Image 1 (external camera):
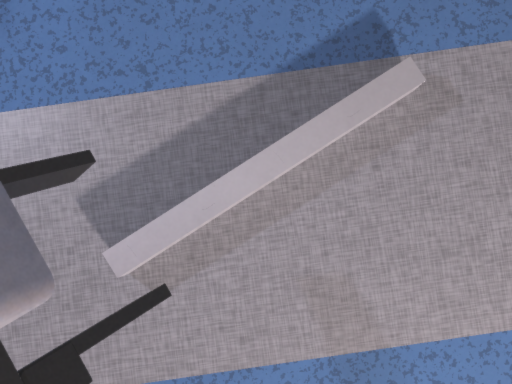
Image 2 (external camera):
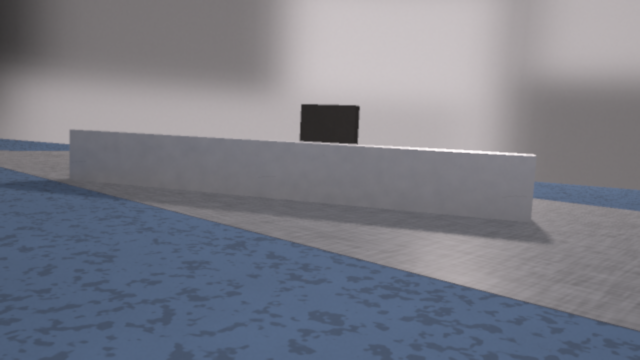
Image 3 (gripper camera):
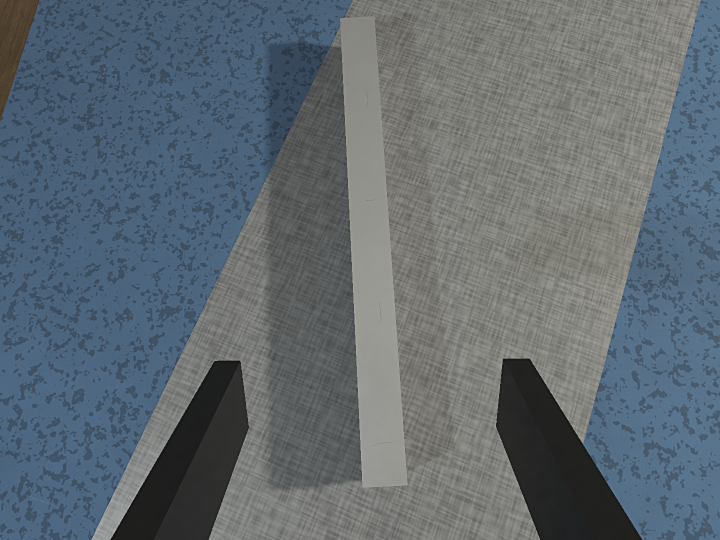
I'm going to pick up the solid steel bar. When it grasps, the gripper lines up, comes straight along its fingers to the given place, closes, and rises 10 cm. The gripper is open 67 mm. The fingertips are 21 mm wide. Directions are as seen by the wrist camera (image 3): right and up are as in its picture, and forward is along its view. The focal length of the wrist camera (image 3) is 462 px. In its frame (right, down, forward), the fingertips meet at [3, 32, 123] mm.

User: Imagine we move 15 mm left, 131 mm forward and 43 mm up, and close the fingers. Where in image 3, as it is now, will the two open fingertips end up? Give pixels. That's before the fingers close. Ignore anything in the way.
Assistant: [277, 251] and [399, 249]

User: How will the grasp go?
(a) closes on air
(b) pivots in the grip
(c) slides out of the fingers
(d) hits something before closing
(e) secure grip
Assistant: e

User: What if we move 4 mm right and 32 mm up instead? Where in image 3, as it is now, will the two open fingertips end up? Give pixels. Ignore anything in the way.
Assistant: [259, 273] and [511, 270]

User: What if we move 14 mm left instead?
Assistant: [194, 391] and [445, 389]

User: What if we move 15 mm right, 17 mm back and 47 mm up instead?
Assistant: [294, 208] and [587, 203]

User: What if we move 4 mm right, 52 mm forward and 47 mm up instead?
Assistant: [290, 233] and [467, 231]

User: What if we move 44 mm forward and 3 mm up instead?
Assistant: [276, 351] and [461, 349]

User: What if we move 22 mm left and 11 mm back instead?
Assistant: [143, 403] and [418, 401]

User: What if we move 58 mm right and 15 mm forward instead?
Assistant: [449, 378] and [674, 376]

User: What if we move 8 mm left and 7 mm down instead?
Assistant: [215, 417] and [467, 416]
